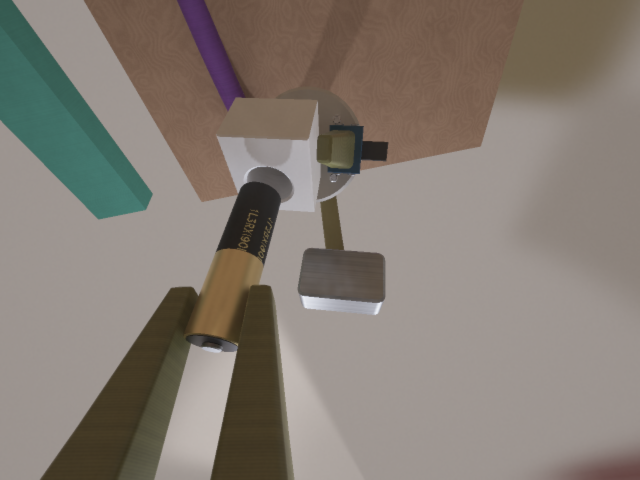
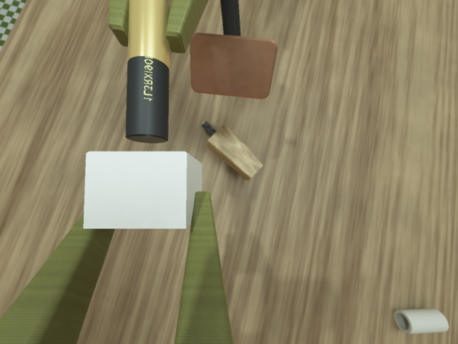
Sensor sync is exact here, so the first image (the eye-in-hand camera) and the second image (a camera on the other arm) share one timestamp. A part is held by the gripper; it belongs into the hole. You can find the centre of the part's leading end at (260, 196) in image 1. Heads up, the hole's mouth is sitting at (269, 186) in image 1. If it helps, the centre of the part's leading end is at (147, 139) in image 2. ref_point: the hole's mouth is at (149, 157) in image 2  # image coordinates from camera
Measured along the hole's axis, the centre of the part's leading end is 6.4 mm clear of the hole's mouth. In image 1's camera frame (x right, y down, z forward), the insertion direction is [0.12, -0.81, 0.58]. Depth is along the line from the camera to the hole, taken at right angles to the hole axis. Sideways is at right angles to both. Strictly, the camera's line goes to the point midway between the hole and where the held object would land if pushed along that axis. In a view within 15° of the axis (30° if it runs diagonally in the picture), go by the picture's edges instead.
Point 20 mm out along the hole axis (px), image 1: (255, 230)
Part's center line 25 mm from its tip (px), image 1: (240, 257)
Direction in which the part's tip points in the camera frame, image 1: [0.12, -0.81, 0.58]
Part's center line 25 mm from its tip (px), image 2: (149, 72)
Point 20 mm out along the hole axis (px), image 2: (150, 101)
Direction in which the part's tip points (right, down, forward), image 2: [0.00, 1.00, -0.05]
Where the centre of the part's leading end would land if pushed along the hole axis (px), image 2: (147, 157)
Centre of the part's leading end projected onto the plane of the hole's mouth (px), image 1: (264, 183)
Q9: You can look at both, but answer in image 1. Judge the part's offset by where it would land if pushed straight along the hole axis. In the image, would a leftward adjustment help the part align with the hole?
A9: No
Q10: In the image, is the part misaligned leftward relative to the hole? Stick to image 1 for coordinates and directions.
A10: Yes
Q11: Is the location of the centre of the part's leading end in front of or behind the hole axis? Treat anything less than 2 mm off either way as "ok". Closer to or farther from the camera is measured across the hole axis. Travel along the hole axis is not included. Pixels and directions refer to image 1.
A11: ok
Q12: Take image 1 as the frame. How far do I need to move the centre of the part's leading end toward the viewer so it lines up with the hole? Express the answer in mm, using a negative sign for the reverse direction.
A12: -0.6
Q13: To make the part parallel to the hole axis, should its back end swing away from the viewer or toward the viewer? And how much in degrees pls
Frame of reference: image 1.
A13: 0 degrees
